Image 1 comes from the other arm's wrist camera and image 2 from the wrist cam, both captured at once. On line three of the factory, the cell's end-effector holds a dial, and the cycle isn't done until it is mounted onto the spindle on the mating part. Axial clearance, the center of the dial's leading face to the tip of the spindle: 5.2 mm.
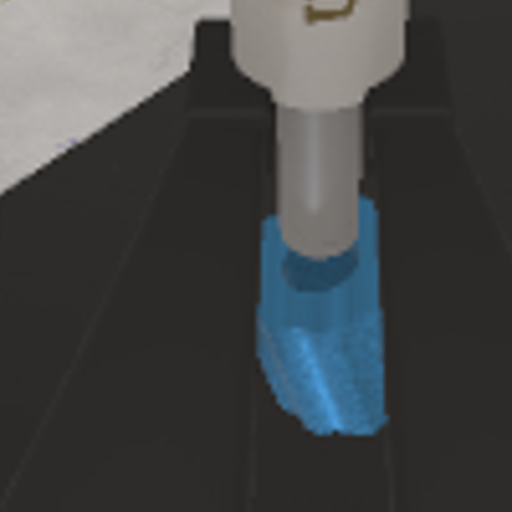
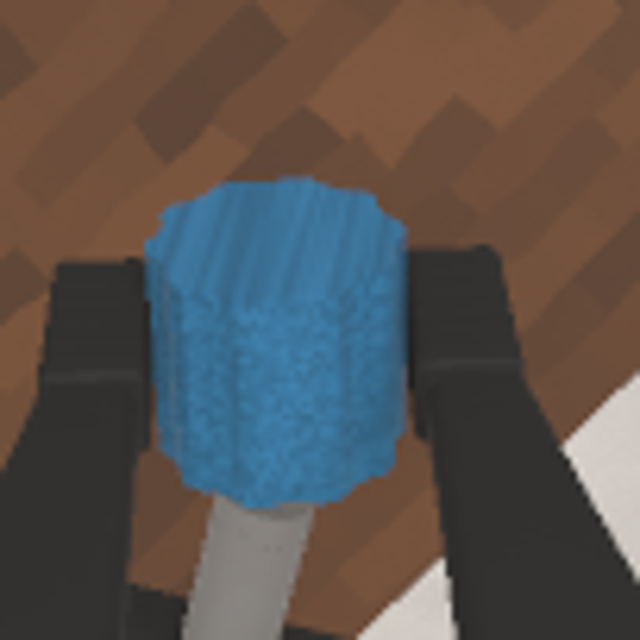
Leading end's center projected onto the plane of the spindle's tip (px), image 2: (268, 489)
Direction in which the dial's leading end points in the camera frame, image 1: [-0.23, -0.80, -0.55]
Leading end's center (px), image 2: (282, 435)
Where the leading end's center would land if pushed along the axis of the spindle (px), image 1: (319, 228)
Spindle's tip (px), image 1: (319, 228)
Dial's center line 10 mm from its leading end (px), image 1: (342, 324)
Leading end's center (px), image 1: (319, 262)
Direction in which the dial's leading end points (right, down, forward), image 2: [0.04, 0.89, 0.45]
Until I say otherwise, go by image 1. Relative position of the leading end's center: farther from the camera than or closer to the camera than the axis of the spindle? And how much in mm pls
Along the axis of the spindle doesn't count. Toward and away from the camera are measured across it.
0.0 mm
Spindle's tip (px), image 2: (268, 489)
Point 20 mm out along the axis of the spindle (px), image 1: (320, 351)
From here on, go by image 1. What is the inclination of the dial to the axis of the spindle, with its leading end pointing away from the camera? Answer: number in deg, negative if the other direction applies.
2
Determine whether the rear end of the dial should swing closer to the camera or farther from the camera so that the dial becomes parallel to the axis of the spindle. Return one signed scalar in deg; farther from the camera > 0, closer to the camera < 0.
2
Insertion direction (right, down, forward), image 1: [0.00, -0.81, -0.59]
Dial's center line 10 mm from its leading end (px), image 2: (278, 324)
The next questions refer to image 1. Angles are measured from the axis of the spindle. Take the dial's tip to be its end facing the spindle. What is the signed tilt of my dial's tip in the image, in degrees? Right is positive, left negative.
-14°
